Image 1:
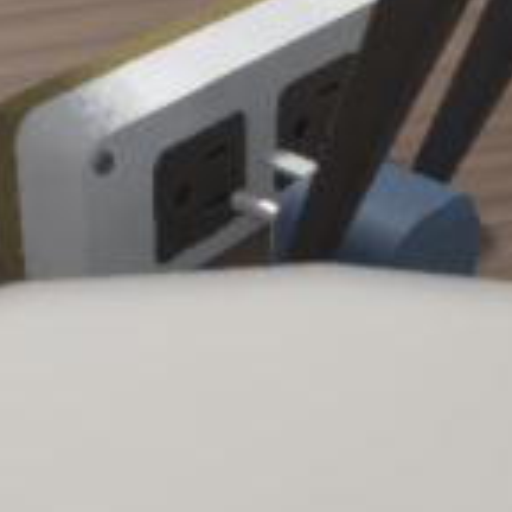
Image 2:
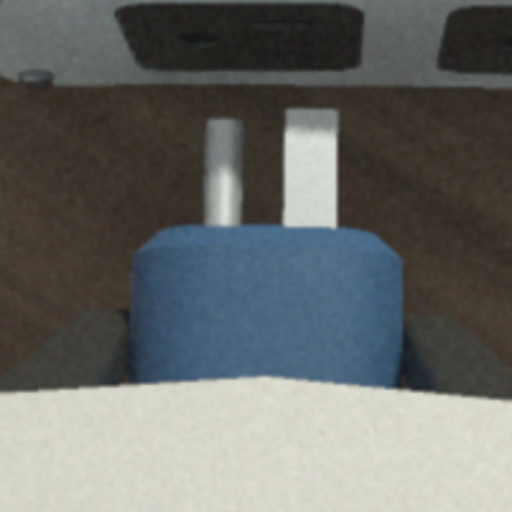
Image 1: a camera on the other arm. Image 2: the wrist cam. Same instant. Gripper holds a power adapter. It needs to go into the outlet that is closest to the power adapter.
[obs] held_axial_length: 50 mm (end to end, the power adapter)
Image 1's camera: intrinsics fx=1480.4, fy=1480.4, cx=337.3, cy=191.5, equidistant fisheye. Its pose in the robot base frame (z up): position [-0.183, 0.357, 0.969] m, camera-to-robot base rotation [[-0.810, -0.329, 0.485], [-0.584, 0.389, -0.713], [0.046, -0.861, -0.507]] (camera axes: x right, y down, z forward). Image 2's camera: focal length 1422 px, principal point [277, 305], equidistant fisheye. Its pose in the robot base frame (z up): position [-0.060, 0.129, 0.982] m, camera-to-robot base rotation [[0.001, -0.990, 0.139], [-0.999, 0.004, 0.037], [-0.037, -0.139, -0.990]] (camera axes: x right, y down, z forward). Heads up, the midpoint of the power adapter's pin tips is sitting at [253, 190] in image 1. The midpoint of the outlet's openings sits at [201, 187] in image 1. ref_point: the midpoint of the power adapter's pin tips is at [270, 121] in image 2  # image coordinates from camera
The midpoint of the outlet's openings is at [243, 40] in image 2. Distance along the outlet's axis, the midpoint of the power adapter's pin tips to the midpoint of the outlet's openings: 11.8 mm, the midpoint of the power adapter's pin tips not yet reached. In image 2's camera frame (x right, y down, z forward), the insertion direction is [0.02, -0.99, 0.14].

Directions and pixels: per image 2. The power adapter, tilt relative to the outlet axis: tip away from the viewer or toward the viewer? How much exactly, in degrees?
0 degrees

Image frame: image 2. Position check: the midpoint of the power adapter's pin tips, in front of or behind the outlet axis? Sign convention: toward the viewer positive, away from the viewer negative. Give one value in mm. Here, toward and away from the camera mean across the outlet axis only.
2

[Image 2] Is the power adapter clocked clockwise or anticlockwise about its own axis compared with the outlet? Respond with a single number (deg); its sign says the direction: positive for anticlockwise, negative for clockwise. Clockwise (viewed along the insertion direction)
-3

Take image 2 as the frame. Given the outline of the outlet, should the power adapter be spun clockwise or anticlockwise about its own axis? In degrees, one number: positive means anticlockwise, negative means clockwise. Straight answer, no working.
3
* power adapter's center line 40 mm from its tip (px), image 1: [404, 254]
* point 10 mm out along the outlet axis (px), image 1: [236, 202]
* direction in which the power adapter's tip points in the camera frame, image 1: [-0.80, -0.33, 0.50]
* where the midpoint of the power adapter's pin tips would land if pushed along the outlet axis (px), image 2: [271, 34]
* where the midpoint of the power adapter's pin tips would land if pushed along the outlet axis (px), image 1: [213, 172]
